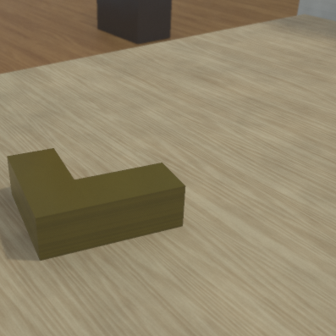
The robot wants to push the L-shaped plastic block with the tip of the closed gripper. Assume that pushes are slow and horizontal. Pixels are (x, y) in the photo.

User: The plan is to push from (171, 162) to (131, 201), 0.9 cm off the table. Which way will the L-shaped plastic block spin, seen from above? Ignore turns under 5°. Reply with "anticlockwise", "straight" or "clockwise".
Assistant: clockwise
